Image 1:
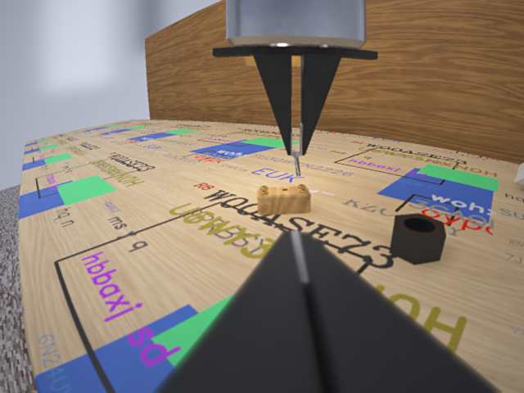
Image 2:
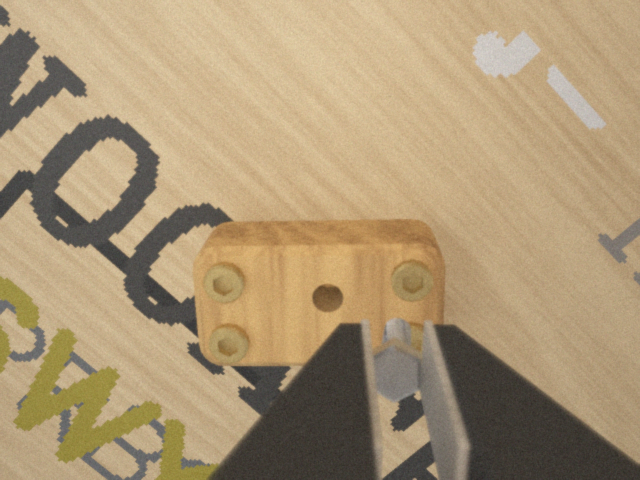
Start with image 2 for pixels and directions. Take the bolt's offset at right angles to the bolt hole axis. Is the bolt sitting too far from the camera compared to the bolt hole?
Yes
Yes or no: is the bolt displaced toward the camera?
No
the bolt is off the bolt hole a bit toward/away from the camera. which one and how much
away, 1.0 mm
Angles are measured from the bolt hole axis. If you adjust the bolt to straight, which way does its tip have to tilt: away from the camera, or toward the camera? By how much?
Toward the camera, 10 degrees
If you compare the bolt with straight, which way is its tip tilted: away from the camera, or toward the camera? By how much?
Away from the camera, 10 degrees
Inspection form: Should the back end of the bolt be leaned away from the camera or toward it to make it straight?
The back end should be leaned 10° away from the camera.
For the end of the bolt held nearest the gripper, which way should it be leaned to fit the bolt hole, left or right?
right
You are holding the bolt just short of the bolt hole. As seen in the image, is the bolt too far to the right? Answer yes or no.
Yes
